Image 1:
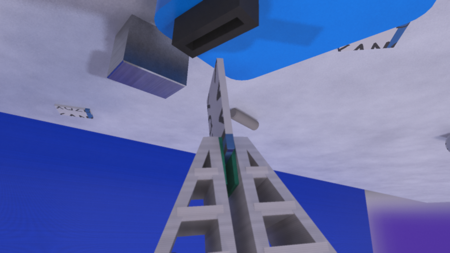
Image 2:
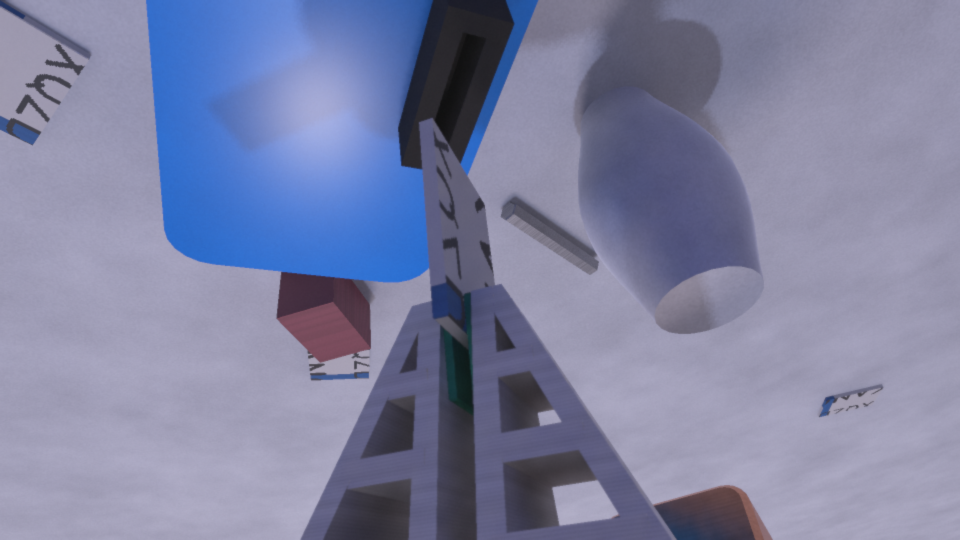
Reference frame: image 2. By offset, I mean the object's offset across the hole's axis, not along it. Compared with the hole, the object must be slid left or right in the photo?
Right
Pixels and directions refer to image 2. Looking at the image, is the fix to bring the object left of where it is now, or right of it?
The fix is to bring it right.
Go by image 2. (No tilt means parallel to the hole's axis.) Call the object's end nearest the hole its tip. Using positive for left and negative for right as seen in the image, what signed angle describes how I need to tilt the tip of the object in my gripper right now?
3.4°
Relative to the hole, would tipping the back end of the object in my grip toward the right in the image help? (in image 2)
Yes
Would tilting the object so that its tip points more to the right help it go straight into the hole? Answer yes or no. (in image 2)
no
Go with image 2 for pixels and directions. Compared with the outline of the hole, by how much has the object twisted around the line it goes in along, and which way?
Anticlockwise, 39.5°.
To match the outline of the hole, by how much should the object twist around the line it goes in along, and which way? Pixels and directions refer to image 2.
Clockwise, 39.5°.
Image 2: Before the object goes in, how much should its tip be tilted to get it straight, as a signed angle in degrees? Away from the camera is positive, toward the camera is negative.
+11.1°
